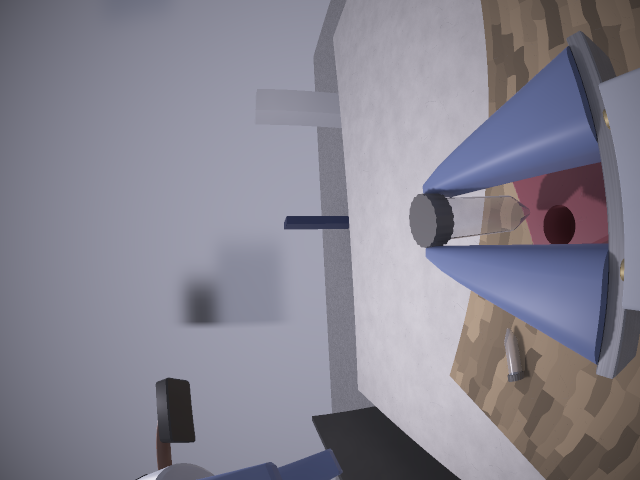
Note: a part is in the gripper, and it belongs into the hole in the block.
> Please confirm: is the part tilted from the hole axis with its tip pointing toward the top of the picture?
Yes
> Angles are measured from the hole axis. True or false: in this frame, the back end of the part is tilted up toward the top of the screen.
False
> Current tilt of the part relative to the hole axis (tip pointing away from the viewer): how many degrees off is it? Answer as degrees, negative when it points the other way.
-1
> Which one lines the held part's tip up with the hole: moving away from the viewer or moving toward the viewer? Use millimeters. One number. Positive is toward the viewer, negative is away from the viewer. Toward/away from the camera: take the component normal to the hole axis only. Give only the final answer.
18.3
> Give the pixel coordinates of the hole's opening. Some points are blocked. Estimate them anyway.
[558, 225]
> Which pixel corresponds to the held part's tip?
[527, 211]
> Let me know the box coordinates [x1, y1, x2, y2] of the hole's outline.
[543, 204, 575, 246]
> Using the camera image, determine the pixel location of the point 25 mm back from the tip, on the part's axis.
[498, 214]
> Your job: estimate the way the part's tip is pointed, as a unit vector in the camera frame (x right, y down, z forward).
[0.97, -0.11, 0.20]
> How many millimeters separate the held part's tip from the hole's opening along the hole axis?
7.1 mm
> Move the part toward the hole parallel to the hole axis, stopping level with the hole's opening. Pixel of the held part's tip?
[534, 212]
